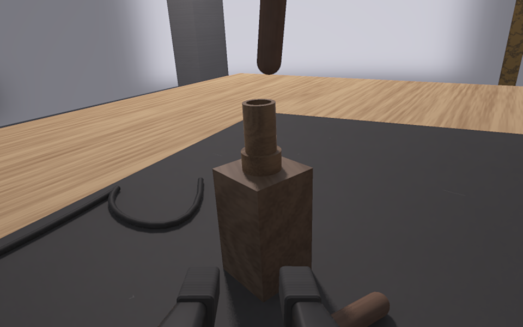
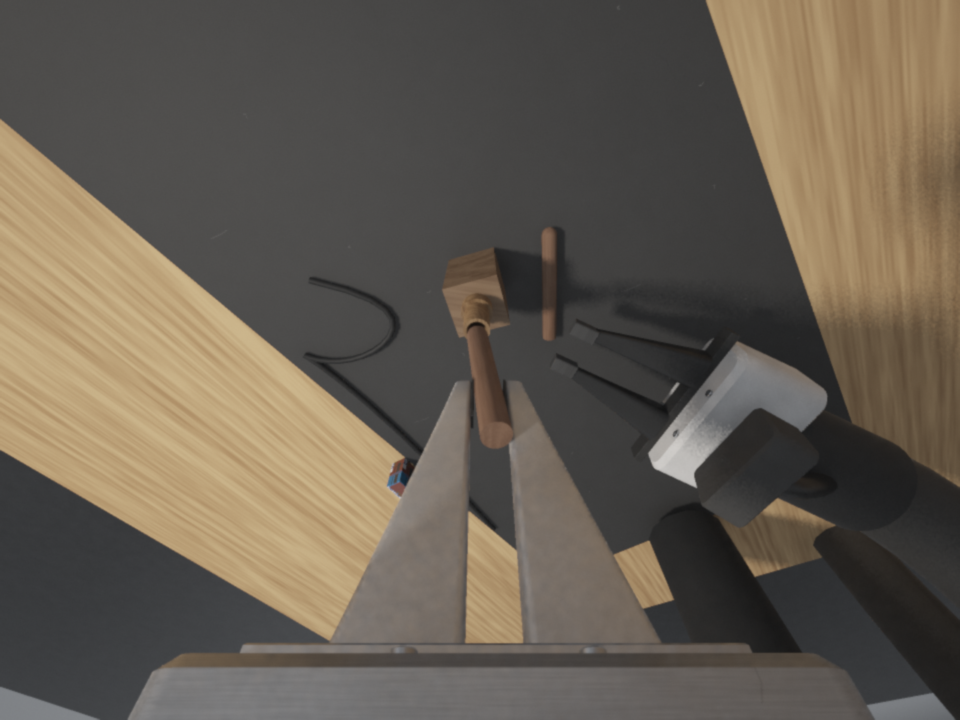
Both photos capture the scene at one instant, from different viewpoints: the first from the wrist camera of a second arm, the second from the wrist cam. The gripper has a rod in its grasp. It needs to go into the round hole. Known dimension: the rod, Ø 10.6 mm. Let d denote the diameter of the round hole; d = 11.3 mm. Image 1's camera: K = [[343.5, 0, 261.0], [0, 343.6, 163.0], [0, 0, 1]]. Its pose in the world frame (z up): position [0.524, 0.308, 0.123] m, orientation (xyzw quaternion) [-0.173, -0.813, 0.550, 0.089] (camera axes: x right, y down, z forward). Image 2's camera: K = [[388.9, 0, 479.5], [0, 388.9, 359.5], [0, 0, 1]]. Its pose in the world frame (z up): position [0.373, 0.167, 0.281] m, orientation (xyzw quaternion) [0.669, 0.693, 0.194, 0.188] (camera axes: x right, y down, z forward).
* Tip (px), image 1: (268, 74)
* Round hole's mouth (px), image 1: (258, 102)
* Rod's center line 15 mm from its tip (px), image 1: (270, 37)
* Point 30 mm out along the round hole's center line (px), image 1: (255, 28)
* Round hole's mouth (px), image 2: (476, 330)
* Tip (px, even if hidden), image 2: (476, 332)
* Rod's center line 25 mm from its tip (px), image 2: (480, 353)
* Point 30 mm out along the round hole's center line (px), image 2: (476, 359)
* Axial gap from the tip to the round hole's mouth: 11.4 mm
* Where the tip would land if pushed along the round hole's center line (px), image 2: (476, 322)
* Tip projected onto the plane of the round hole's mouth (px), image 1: (269, 100)

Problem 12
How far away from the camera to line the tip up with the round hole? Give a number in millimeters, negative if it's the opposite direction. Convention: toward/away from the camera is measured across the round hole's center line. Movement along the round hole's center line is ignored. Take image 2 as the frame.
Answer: 5.0

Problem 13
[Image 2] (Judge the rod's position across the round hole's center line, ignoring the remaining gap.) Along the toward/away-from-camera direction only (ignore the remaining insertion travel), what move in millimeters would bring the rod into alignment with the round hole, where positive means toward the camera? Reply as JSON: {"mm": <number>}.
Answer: {"mm": -5.0}

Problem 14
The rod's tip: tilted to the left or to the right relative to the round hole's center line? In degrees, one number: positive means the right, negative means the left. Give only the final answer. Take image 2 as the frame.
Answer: -5

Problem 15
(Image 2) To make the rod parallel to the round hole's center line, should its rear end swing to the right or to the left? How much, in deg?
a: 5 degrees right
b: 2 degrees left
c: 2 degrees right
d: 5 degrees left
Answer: d

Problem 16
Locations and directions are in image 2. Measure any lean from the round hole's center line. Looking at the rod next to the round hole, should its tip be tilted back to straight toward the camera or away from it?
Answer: Its tip should be tilted back toward the camera.

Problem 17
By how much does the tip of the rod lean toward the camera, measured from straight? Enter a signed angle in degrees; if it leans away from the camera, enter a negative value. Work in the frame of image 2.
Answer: -5°

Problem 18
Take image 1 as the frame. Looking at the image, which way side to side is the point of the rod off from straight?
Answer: Left

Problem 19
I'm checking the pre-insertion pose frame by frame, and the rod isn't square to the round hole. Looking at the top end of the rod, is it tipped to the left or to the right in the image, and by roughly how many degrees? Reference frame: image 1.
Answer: To the right, about 6°
